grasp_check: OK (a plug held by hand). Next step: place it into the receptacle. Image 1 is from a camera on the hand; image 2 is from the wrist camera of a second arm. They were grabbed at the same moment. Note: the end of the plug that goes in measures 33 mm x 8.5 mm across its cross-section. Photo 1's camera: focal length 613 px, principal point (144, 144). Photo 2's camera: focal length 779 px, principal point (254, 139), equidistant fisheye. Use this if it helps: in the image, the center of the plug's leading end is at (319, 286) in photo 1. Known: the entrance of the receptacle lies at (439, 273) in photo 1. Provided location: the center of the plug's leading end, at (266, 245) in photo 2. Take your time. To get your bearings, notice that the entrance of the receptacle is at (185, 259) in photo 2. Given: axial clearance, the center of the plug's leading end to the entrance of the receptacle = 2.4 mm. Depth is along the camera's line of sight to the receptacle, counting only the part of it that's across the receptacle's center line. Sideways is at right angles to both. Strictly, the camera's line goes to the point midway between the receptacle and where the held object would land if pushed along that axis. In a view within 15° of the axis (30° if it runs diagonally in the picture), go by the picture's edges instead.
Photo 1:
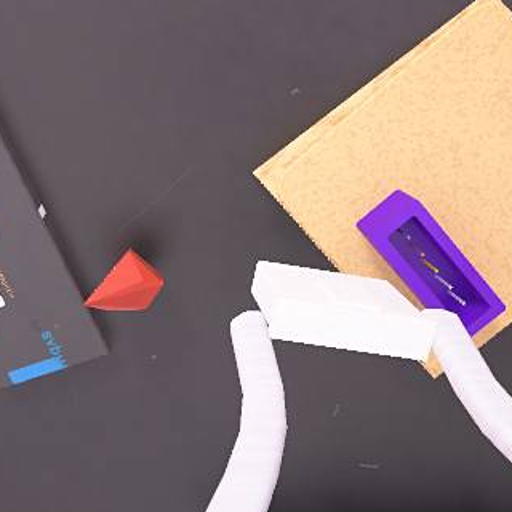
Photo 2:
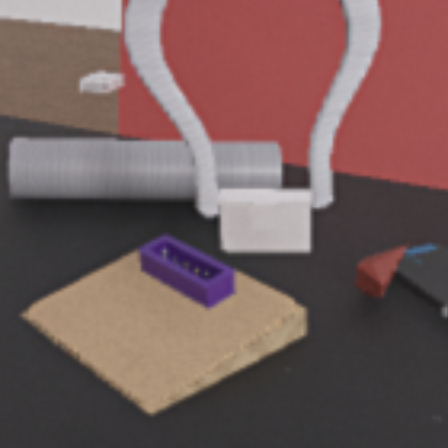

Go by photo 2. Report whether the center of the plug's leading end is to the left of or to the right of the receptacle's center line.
Right

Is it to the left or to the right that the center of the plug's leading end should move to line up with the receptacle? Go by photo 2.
Left

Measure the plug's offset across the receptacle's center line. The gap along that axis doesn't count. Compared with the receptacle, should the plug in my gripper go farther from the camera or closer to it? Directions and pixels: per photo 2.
It should go closer to the camera.

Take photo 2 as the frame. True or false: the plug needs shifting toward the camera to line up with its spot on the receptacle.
True

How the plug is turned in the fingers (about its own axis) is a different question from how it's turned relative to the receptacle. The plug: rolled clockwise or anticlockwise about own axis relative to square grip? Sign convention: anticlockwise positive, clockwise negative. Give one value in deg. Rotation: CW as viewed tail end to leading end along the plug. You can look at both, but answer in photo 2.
-10

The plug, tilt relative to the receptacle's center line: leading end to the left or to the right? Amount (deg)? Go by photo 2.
0°

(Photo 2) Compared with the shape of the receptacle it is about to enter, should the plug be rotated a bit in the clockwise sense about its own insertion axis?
Yes

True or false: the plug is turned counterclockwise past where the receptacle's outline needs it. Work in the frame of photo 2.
True
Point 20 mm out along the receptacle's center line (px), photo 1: (487, 309)
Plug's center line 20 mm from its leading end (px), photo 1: (350, 325)
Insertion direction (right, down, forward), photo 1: [-0.05, -0.19, 0.98]
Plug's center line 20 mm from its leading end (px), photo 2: (265, 199)
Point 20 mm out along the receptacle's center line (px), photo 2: (180, 213)
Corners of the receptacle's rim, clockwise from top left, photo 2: (147, 249), (164, 240), (224, 271), (207, 281)
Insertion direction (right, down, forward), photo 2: [0.04, 0.91, 0.41]
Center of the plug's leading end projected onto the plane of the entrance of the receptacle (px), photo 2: (266, 251)
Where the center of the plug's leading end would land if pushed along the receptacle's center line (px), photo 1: (316, 282)
